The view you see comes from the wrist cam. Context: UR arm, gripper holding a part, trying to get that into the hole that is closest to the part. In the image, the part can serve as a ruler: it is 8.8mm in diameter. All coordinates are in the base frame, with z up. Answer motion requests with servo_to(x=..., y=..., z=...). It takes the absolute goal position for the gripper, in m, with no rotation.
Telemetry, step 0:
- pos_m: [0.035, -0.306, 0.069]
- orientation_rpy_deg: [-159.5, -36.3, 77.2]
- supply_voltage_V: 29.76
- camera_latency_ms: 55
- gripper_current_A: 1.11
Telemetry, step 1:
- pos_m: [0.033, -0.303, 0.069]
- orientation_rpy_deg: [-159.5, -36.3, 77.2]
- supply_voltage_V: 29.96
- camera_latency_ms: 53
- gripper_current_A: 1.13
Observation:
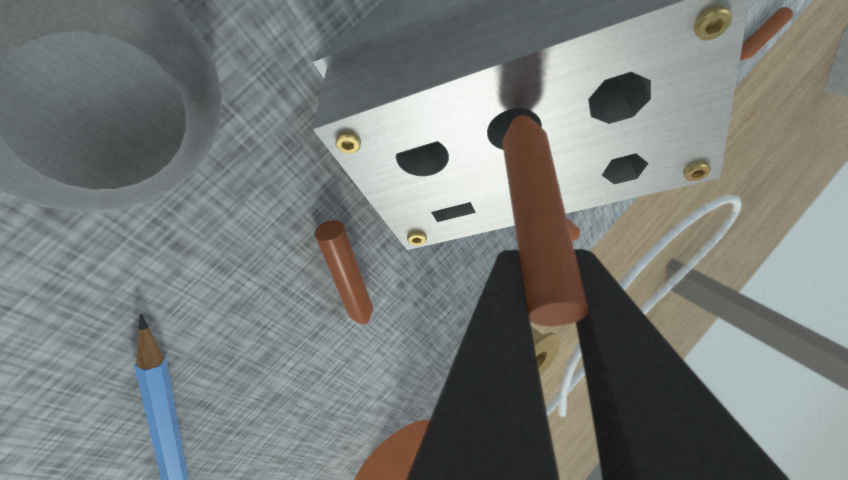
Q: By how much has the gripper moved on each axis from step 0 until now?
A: [-0.002, 0.003, 0.000]

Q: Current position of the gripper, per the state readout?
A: [0.033, -0.303, 0.069]
